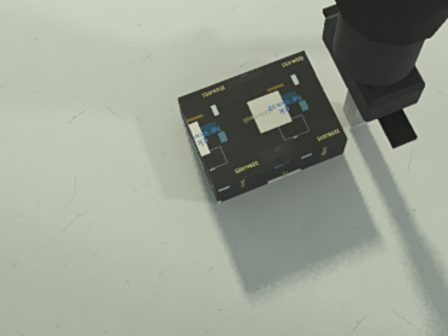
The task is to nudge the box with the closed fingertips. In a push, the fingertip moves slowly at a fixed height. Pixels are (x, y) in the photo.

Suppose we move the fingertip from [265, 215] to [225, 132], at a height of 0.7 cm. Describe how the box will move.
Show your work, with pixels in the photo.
In the photo, it goes mostly up.
The center of mass is at [261, 126].
The push's line passes left of the center of mass.
Pushing up, left of the center of mass, turns it clockwise.
Answer: It slides, and turns clockwise by about 35° (seen from above).
